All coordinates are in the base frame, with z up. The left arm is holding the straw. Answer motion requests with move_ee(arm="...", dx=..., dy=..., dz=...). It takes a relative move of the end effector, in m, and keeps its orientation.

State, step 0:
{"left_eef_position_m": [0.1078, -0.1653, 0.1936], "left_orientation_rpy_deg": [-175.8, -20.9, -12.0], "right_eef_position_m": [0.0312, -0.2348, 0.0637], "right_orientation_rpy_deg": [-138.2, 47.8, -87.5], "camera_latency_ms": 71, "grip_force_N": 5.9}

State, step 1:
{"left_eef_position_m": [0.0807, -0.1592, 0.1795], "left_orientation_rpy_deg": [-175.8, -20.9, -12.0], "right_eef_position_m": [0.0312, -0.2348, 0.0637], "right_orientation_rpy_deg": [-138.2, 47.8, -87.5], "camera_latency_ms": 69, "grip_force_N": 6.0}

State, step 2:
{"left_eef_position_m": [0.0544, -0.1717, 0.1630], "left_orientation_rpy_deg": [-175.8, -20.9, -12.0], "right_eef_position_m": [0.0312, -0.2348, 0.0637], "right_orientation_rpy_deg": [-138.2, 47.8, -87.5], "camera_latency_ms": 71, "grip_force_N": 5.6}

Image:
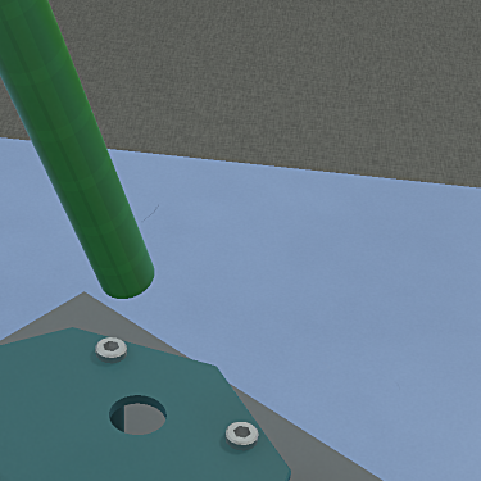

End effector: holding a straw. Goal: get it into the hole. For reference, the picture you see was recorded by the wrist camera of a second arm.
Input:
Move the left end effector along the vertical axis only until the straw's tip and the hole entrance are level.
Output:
move_ee(arm="left", dx=0.0000, dy=0.0000, dz=-0.0299)

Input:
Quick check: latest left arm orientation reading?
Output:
[-175.8, -20.9, -12.0]

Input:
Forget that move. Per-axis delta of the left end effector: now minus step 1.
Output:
[-0.0263, -0.0125, -0.0165]

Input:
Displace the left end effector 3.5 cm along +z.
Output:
move_ee(arm="left", dx=0.0000, dy=0.0000, dz=0.0350)
